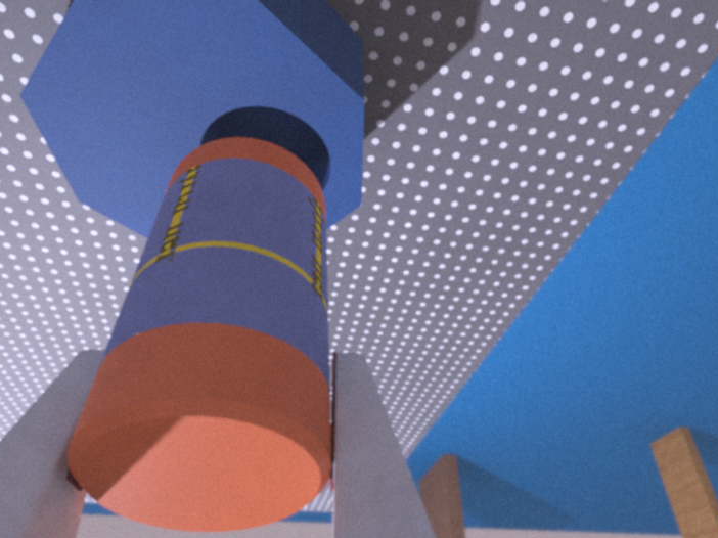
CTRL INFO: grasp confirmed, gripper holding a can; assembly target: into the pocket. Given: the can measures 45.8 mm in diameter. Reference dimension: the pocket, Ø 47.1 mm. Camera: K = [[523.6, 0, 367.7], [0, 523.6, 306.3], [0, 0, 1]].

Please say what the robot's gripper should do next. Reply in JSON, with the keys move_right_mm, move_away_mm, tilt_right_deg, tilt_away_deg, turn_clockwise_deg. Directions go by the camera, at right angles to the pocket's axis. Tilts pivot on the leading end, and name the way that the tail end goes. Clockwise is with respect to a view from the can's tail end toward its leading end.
{"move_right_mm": 3.3, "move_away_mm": 13.7, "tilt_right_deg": 0, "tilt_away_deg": 10, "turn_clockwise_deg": 0}
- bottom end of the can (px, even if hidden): (249, 205)
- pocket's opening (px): (266, 164)
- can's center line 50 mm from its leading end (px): (229, 325)
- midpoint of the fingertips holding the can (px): (227, 357)
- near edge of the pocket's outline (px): (275, 108)
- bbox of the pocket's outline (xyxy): [199, 106, 331, 211]
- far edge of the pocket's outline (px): (258, 209)
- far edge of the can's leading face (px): (241, 258)
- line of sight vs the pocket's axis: 40°
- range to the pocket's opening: 20.1 cm
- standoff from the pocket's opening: 37 mm
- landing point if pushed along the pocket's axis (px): (261, 130)
